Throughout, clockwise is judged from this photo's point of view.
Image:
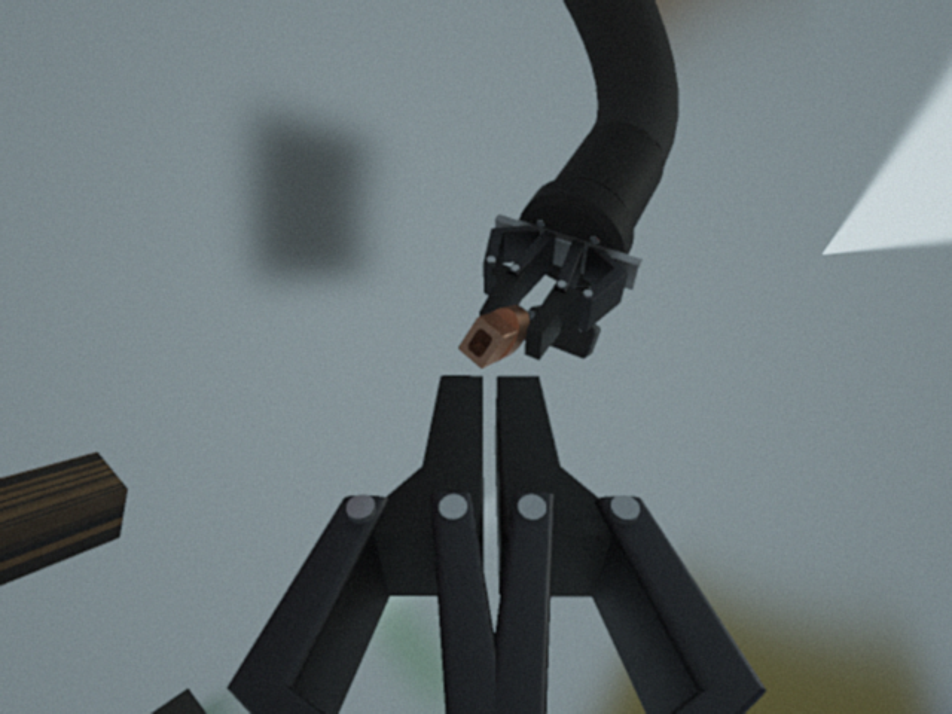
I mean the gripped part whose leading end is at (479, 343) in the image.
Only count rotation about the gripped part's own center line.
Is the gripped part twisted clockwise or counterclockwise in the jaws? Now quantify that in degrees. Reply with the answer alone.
18° clockwise
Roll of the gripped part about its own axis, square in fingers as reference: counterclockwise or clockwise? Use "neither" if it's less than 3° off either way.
Clockwise
